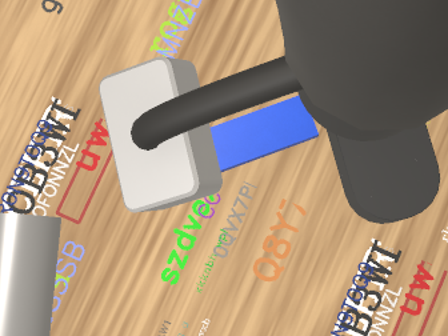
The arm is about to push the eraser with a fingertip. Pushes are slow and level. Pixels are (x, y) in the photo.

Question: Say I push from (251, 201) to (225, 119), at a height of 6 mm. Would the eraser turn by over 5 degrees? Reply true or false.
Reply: true
